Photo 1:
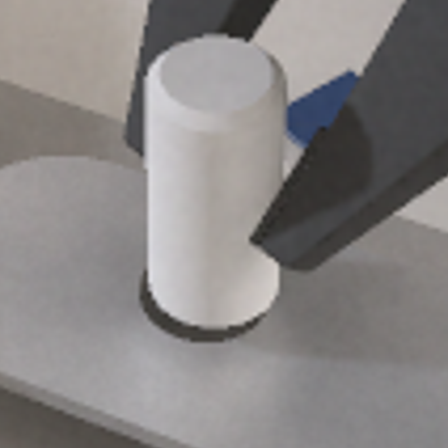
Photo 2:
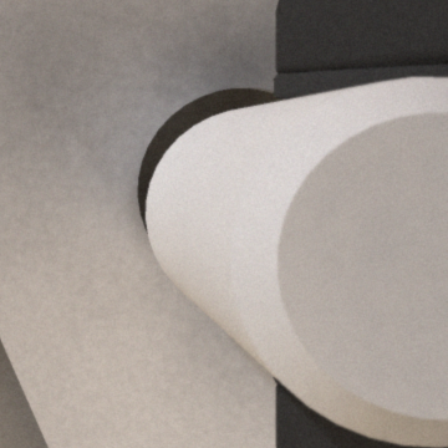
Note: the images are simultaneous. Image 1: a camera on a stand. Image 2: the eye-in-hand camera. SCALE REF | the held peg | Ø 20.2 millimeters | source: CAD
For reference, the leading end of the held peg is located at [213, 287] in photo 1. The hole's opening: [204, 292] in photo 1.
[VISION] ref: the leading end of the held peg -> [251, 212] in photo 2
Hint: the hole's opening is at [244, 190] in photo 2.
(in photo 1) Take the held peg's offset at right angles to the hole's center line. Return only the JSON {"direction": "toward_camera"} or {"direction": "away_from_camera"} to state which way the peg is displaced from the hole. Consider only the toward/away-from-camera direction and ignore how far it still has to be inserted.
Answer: {"direction": "toward_camera"}
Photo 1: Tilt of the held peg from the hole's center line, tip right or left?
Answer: Right
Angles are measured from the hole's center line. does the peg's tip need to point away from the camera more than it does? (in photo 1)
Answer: yes
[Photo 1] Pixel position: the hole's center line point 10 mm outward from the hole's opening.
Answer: [206, 249]
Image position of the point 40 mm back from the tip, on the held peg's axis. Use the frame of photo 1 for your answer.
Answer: [215, 99]
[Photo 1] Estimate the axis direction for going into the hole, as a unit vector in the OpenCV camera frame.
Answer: [0.03, 0.69, 0.72]
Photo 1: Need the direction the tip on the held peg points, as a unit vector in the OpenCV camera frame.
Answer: [0.05, 0.71, 0.70]
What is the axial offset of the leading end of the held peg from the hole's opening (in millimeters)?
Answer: 2.7 mm
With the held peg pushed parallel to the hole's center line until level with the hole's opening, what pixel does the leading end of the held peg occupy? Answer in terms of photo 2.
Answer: [245, 209]
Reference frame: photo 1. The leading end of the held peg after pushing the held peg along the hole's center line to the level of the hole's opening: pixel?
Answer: [213, 299]
